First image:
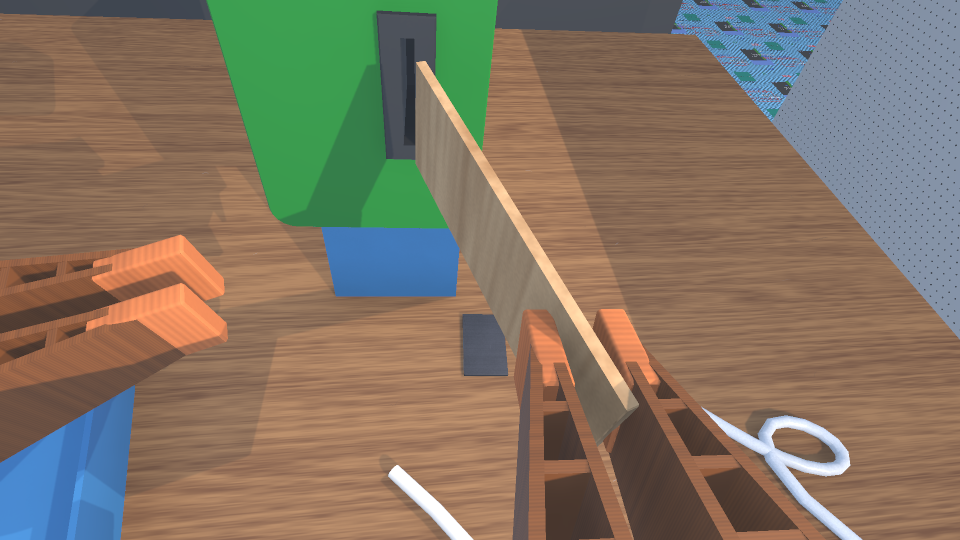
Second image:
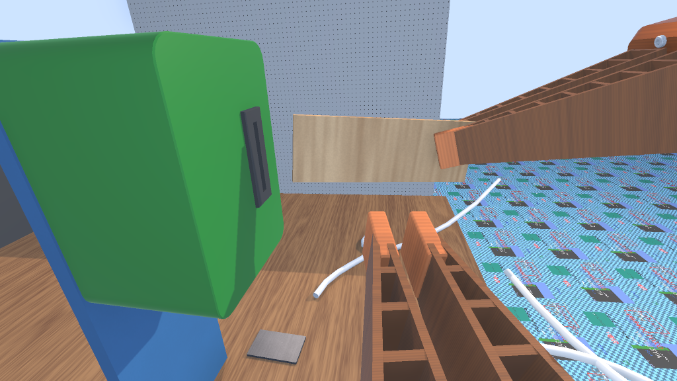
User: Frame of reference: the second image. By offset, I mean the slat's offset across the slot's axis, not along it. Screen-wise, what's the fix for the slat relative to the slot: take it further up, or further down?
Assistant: Take it further down on the screen.
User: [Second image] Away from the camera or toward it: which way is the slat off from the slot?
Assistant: away
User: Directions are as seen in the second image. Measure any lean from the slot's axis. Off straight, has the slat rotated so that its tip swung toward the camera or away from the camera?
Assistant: Toward the camera
